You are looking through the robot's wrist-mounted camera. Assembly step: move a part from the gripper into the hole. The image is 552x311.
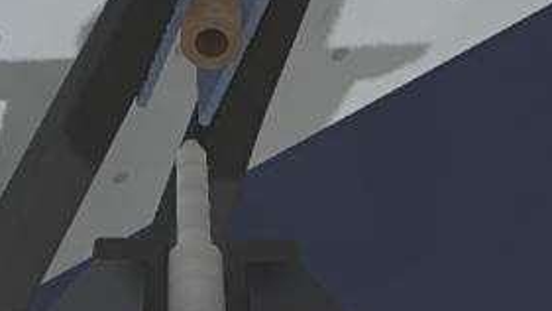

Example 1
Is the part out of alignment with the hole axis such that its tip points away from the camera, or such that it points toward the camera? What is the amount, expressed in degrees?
2.1° away

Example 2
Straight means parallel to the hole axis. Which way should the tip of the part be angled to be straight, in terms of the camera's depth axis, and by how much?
Toward the camera, 2.1°

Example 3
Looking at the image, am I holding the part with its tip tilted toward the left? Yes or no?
Yes

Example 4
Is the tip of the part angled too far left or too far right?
Too far left

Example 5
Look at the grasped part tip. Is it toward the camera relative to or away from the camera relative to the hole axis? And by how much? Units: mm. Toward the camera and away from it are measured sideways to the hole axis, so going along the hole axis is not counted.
12.9 mm away

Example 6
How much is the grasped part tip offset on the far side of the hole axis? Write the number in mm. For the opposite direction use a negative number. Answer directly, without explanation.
12.9

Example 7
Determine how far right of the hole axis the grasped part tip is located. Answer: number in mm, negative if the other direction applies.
-2.7
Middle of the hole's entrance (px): (211, 43)
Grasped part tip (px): (190, 145)
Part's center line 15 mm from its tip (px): (193, 222)
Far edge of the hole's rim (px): (211, 57)
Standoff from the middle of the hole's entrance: 5.2 mm
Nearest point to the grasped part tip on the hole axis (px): (211, 67)
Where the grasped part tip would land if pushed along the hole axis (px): (191, 120)
